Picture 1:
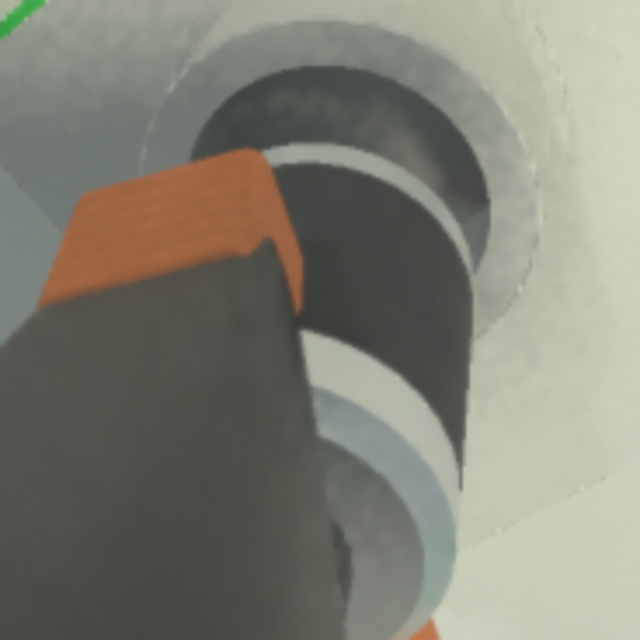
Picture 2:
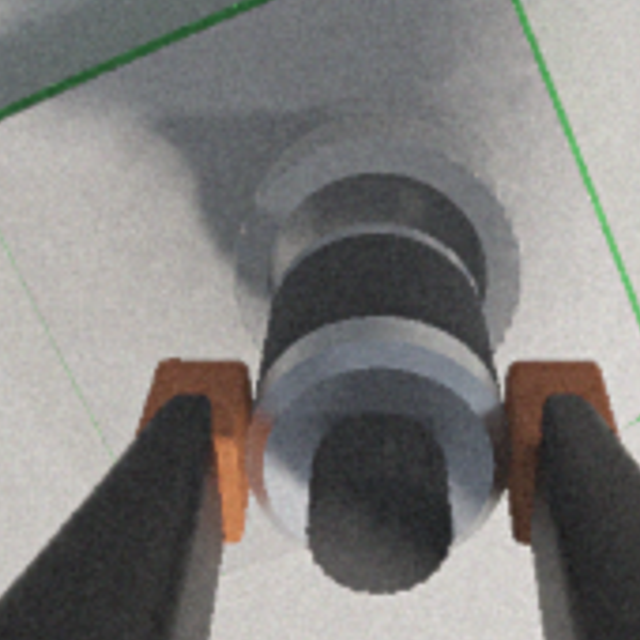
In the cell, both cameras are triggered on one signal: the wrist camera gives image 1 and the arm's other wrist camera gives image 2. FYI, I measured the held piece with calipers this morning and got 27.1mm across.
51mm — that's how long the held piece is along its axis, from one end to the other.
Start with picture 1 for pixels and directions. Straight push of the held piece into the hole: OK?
Not yet. Swing the held piece's rear end 2.8° left and 2.9° to the far side, pivoting on its leading end. Then slide it straight in.
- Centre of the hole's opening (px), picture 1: [335, 208]
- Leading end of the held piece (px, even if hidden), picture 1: [324, 272]
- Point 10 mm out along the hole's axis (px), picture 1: [315, 260]
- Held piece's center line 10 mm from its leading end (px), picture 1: [309, 330]
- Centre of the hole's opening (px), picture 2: [377, 279]
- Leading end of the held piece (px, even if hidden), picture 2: [376, 317]
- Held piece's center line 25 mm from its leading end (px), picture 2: [377, 406]
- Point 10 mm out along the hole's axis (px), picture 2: [377, 302]
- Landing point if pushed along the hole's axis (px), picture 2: [376, 288]
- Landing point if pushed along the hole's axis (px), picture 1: [347, 207]
